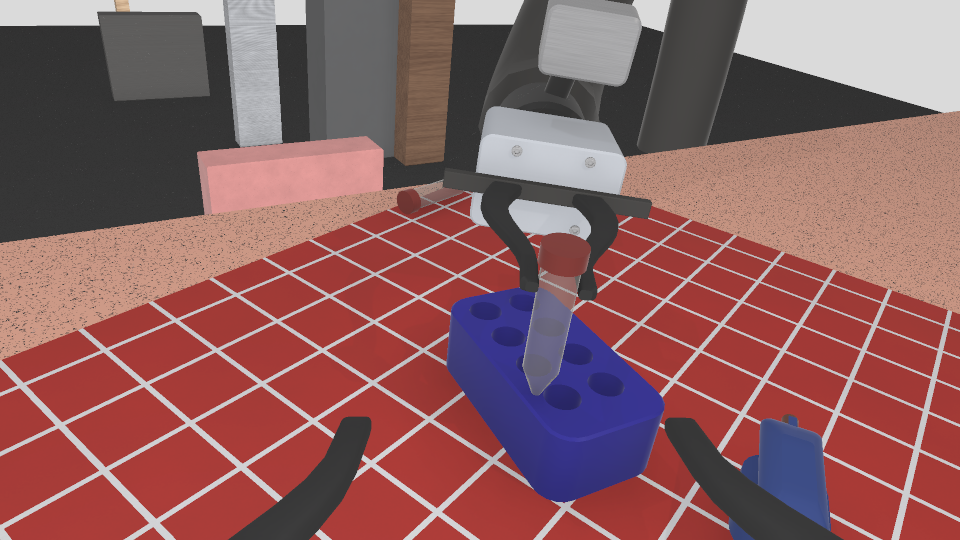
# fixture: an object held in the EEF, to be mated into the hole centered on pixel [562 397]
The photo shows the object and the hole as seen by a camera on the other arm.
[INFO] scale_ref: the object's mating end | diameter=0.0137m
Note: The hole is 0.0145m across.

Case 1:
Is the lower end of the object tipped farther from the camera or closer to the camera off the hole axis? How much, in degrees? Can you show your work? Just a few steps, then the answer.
If it were straight, the object would be seen about 51° from end-on
It's seen about 48° from end-on
Its top leans 51 - 48 = 3° closer to the camera, so its lower end points farther from the camera
Answer: 3° farther
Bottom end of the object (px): (535, 392)
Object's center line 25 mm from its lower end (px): (546, 340)
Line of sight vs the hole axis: 51°
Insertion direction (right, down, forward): [-0.10, 0.86, 0.50]
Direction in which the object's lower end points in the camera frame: [-0.11, 0.84, 0.53]
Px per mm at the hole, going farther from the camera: 1.7
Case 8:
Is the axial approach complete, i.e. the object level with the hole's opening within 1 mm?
Yes
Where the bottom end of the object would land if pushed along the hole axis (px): (535, 392)
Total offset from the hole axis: 10.1 mm
